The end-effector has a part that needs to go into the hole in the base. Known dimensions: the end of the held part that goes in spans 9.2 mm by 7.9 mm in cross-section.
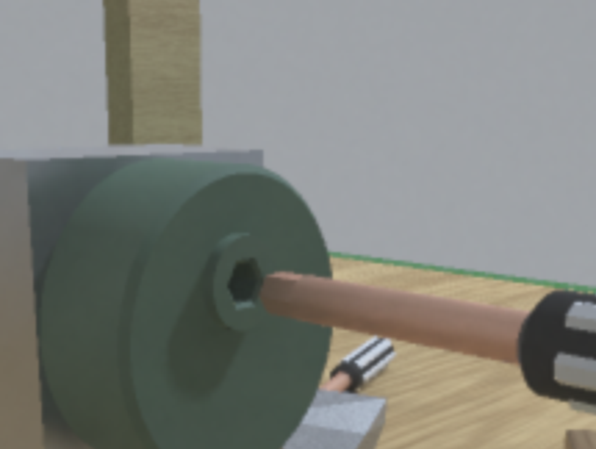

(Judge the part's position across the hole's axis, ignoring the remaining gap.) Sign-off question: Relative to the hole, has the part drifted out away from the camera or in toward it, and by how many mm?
Out away from the camera, 2.7 mm

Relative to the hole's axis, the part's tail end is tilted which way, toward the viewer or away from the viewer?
toward

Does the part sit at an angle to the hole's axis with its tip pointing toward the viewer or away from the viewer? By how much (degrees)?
10 degrees away

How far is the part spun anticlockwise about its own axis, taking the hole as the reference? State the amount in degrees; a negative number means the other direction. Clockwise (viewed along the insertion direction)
3
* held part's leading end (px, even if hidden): (273, 292)
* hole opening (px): (245, 283)
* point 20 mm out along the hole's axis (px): (322, 295)
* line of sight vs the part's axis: 42 degrees
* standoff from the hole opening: 5.5 mm
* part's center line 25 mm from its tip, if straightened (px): (373, 308)
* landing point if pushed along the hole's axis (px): (253, 289)
